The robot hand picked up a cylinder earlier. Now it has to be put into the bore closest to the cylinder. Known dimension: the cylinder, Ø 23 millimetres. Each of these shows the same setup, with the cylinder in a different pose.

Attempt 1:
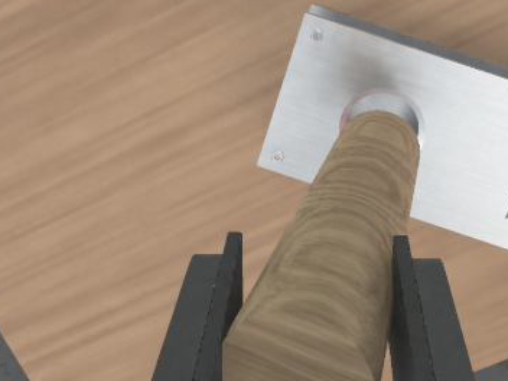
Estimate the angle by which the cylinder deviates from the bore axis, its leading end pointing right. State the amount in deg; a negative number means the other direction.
+6.5
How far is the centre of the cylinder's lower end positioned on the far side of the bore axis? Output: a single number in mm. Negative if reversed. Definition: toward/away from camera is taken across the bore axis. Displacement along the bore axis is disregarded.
-3.2
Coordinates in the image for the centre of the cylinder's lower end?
x=378, y=150

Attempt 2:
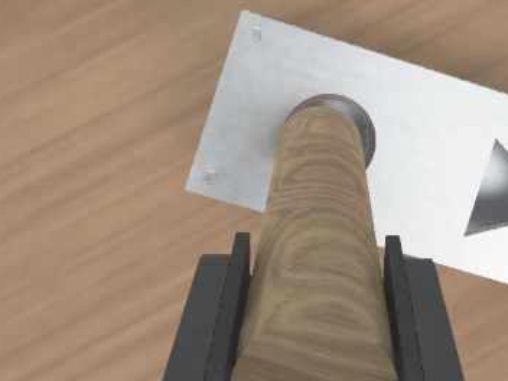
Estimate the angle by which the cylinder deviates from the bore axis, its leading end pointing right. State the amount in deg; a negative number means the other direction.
+4.8
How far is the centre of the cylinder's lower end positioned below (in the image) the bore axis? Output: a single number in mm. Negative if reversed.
+0.4
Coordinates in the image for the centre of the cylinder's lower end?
x=319, y=145

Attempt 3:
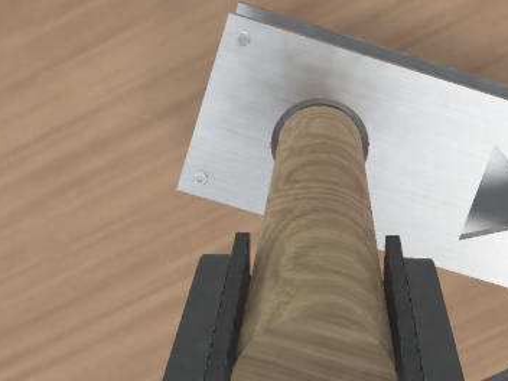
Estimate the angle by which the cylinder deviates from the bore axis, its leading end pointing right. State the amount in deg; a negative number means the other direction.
0.0
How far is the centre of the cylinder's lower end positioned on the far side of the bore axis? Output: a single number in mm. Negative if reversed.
0.0
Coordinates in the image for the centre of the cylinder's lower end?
x=319, y=145

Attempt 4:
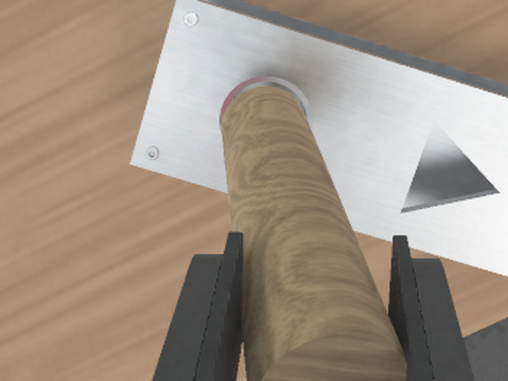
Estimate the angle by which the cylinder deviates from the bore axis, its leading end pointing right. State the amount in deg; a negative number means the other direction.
-11.5
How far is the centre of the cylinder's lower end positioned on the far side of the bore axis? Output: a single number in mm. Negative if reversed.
-2.5
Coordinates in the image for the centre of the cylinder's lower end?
x=264, y=126

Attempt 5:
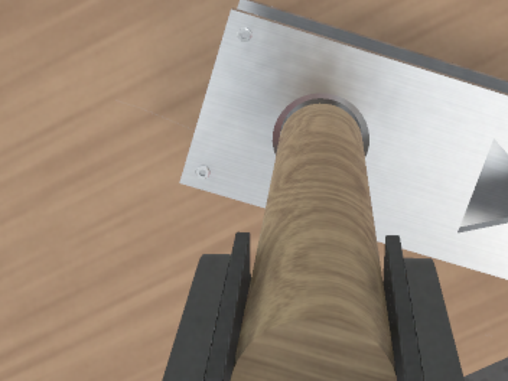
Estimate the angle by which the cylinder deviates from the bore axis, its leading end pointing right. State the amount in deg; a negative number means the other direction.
+0.2
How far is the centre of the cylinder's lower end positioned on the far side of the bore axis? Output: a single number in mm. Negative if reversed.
0.0
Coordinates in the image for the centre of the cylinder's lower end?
x=320, y=143

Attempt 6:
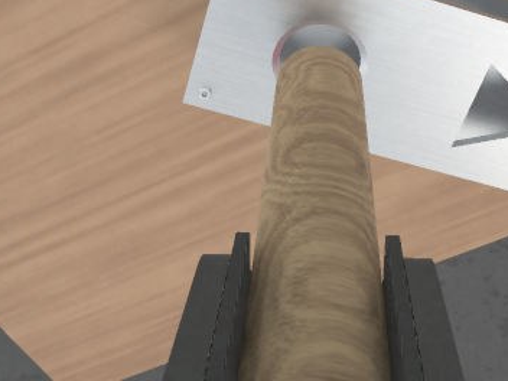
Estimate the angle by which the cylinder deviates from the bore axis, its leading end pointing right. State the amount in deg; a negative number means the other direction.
-0.4
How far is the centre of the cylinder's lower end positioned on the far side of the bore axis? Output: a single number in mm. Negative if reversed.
0.0
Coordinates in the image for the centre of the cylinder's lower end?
x=319, y=84
